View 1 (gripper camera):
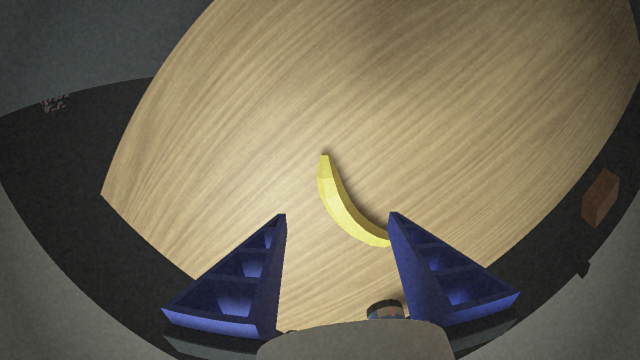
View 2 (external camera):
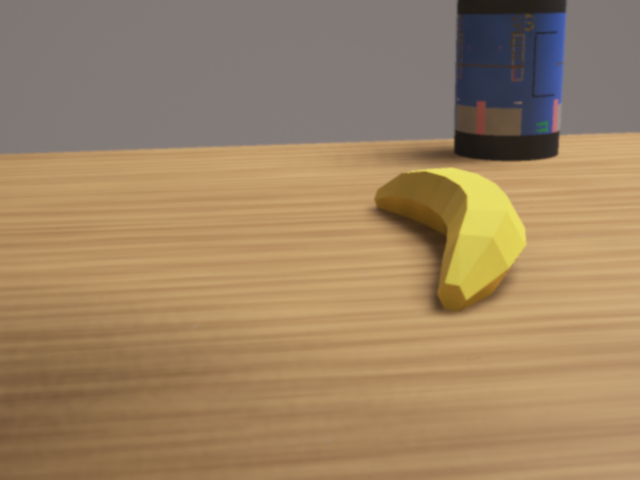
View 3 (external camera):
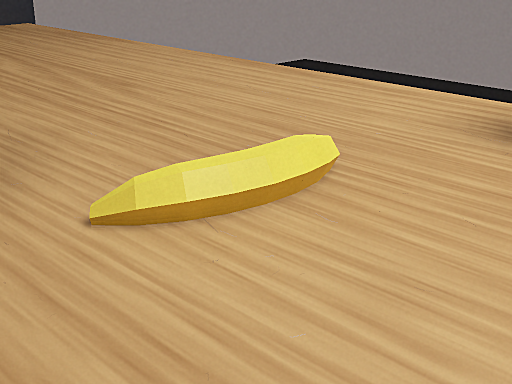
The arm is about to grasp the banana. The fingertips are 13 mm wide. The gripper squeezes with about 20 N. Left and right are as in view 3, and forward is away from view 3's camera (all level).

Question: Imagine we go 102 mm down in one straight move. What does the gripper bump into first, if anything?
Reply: Nothing
